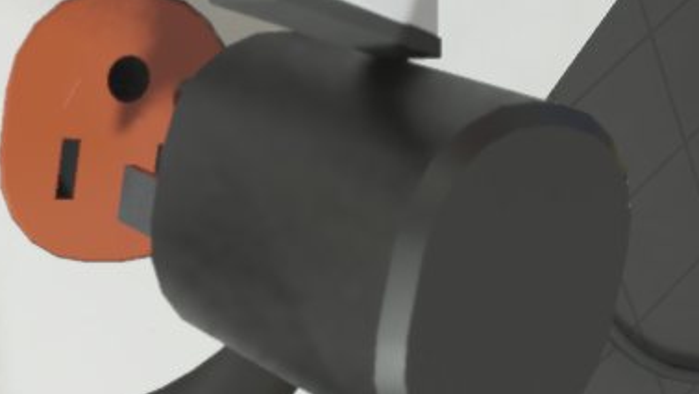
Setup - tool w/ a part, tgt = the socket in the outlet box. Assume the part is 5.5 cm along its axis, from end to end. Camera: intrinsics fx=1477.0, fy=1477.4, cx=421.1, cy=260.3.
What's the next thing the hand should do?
It's lined up and straight, so push it straight in.
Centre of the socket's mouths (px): [122, 128]
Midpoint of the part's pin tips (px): [181, 148]
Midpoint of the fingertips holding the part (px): [417, 244]
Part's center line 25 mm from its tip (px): [314, 205]
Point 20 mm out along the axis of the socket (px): [215, 164]
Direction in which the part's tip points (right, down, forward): [-0.65, -0.28, 0.71]
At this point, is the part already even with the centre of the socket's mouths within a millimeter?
No
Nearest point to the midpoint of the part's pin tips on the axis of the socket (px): [179, 150]
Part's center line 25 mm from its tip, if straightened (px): [314, 200]
